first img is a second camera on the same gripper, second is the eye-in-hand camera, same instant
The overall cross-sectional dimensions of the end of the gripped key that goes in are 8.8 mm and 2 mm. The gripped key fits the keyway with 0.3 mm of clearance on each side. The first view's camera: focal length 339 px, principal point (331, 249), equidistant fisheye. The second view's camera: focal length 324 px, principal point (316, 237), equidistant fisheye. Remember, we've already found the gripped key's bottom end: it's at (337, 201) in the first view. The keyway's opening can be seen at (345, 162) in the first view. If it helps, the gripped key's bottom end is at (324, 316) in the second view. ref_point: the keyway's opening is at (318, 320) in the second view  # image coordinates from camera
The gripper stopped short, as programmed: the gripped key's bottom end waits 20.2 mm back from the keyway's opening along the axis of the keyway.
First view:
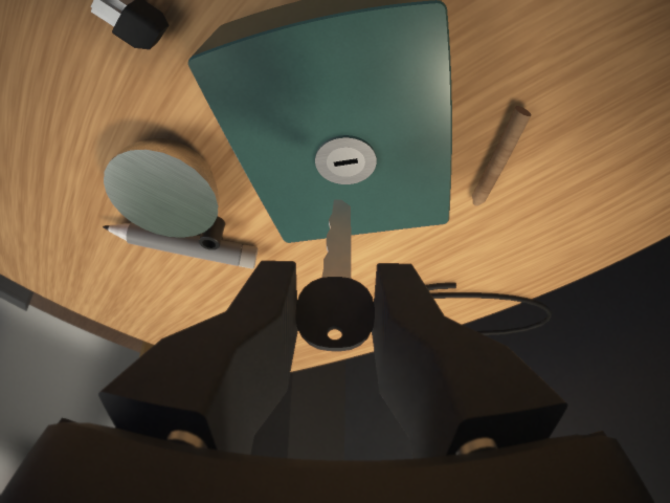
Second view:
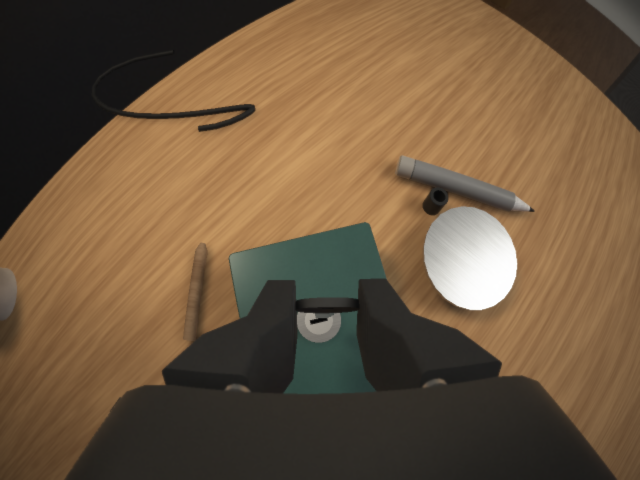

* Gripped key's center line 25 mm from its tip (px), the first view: (336, 262)
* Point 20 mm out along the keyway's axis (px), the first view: (345, 200)
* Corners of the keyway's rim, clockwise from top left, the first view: (333, 161), (357, 158), (358, 163), (334, 166)
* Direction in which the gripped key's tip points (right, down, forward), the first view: [0.03, -0.82, 0.58]
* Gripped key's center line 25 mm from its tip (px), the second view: (326, 310)
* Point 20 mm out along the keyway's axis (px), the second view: (318, 317)
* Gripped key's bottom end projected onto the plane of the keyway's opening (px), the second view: (324, 319)
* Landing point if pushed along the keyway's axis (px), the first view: (338, 163)
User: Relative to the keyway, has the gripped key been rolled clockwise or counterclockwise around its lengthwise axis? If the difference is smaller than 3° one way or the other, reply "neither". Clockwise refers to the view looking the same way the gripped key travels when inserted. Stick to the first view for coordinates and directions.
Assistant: Clockwise
